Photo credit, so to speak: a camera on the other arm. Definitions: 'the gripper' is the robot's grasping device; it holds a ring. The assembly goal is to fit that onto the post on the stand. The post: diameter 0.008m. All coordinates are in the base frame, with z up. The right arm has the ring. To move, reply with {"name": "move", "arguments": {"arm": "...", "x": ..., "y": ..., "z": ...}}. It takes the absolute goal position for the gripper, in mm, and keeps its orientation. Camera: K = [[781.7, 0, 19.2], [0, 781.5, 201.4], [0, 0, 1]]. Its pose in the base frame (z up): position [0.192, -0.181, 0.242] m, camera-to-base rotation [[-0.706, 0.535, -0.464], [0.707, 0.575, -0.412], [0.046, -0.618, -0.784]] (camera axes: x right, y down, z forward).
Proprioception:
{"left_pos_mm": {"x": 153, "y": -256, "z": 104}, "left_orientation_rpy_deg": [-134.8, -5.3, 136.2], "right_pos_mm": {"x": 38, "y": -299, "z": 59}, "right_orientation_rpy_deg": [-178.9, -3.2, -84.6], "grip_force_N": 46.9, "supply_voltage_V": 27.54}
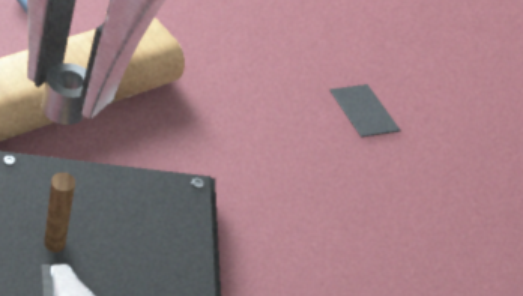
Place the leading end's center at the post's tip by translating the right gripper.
{"name": "move", "arguments": {"arm": "right", "x": 58, "y": -280, "z": 52}}
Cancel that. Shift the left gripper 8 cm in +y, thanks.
{"name": "move", "arguments": {"arm": "left", "x": 153, "y": -176, "z": 104}}
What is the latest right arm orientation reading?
[-178.9, -3.2, -84.6]
